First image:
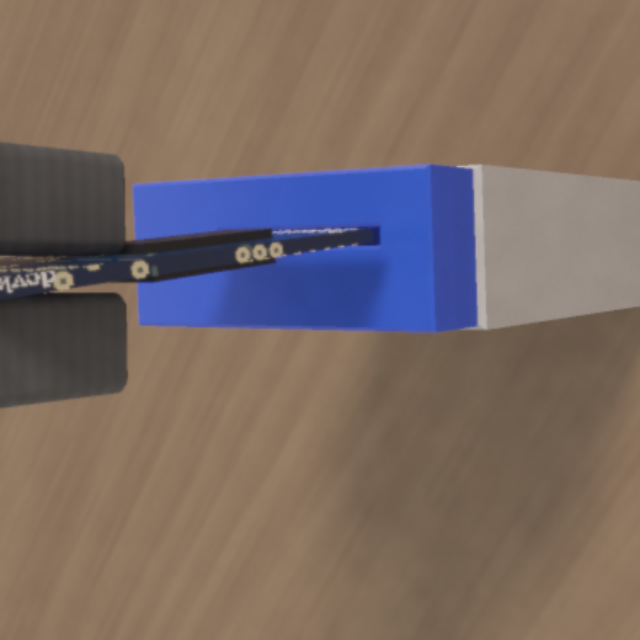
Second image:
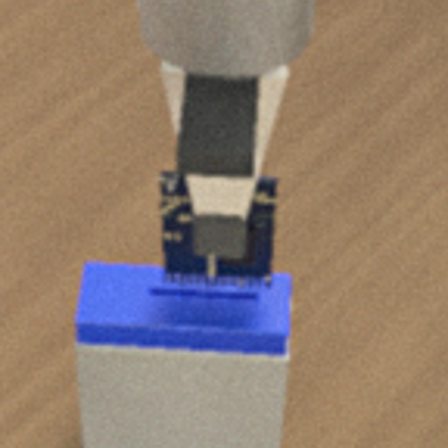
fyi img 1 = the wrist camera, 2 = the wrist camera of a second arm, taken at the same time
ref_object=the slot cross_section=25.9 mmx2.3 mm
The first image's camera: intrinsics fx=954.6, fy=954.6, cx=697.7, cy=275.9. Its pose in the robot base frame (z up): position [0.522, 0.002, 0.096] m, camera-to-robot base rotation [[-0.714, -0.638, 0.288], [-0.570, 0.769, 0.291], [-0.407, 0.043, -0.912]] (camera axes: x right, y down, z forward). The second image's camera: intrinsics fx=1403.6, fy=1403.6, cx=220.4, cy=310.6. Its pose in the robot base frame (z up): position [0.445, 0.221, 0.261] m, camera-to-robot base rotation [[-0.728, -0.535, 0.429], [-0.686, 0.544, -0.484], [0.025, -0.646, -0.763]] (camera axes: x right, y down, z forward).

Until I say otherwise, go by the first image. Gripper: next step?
Swing the gripped module's back end 6° toward the top of the picture, pivoting on its tip. Shift the gripped module 3 mm away from the viewer. Then slide it straight in.
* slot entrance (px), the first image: (294, 238)
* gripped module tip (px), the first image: (291, 237)
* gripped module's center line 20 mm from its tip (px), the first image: (127, 258)
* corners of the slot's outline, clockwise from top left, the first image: (218, 231), (377, 225), (378, 245), (219, 249)
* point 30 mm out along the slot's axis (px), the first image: (38, 240)
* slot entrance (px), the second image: (203, 292)
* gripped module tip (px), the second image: (217, 283)
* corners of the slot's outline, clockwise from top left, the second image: (149, 286), (258, 292), (258, 299), (149, 293)
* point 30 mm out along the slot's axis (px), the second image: (206, 203)
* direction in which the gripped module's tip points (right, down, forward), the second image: [-0.01, 0.57, 0.82]
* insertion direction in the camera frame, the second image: [-0.03, 0.65, 0.76]
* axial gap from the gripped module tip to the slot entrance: 4 mm
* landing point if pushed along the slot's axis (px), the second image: (217, 293)
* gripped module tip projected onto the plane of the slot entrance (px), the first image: (314, 237)
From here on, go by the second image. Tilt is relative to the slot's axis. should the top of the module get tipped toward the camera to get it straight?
no
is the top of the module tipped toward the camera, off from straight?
yes
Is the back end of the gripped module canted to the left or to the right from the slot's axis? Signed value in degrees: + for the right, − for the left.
-1
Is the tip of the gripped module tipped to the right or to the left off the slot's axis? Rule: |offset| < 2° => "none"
none
